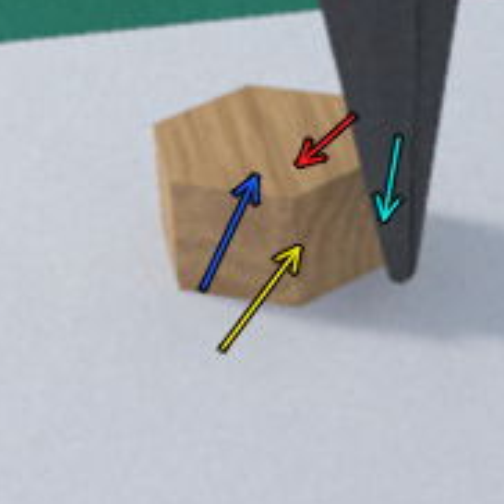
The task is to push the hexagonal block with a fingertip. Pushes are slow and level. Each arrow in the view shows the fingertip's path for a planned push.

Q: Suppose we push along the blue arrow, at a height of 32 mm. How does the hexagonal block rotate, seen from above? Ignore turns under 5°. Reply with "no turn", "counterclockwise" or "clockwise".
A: no turn
